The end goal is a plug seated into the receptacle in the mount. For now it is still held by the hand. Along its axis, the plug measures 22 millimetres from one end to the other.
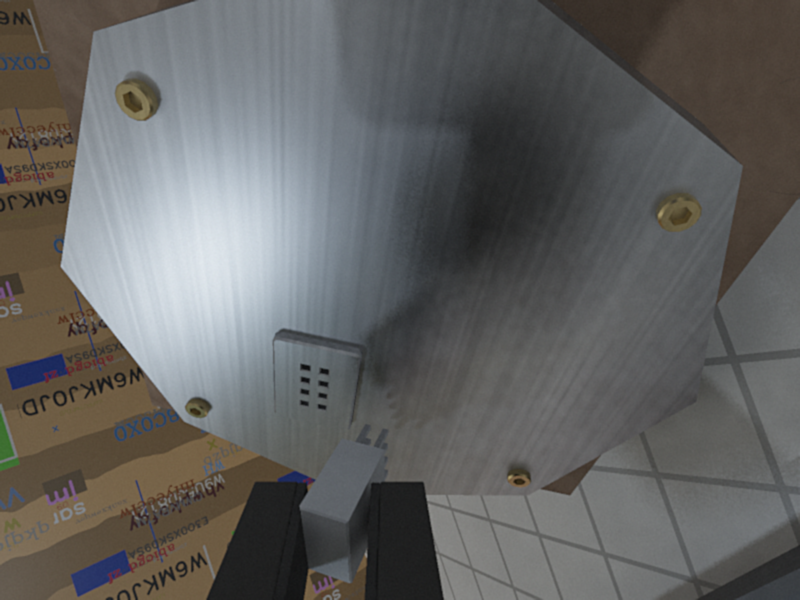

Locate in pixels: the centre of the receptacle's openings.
[313, 388]

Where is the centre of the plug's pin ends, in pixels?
[377, 449]

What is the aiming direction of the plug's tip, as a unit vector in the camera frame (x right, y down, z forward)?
[0.33, -0.45, 0.83]

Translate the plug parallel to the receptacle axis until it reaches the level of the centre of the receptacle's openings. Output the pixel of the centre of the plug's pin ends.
[381, 430]

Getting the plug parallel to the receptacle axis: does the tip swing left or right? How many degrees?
left, 13°

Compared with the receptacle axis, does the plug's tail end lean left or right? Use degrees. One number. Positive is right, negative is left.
-13

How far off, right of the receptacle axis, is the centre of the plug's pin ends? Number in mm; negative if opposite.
14.7

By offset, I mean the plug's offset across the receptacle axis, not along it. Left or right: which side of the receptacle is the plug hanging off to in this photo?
right

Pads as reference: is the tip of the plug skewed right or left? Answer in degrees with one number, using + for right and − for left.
19

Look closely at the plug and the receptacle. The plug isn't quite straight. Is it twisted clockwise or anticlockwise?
anticlockwise

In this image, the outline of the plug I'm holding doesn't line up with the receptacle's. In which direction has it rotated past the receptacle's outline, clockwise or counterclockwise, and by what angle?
Counterclockwise, 11°.

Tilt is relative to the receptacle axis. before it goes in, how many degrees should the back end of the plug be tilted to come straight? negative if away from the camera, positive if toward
-8°

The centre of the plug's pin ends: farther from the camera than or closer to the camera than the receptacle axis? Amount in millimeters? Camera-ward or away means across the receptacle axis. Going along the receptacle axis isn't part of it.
farther, 7.3 mm

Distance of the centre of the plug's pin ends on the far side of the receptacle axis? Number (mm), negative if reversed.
7.3

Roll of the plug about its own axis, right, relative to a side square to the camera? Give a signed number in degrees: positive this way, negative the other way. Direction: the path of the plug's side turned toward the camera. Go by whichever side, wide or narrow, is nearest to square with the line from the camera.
-20
